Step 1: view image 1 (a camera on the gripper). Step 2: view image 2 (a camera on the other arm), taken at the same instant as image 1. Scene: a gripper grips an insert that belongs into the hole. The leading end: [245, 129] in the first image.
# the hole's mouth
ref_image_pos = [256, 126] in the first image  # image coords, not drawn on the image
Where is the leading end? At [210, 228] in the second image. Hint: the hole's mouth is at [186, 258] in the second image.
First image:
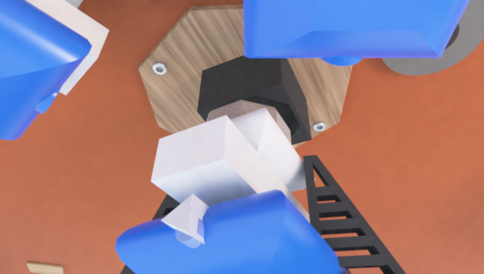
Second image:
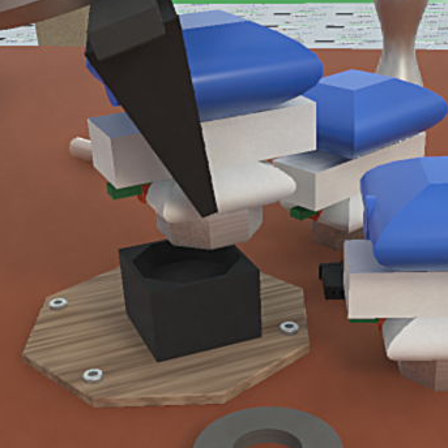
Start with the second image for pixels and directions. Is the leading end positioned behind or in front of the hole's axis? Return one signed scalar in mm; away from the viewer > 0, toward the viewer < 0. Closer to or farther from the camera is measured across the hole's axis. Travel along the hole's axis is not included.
+3.3

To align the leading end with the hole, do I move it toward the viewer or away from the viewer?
toward
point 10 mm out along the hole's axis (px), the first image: [257, 147]
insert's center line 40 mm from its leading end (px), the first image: [243, 240]
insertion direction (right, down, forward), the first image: [0.02, -0.78, 0.63]
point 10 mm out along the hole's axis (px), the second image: [183, 227]
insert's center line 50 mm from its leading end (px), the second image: [198, 50]
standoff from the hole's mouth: 7.5 mm
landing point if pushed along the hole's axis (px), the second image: [211, 252]
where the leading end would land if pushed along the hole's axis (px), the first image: [245, 113]
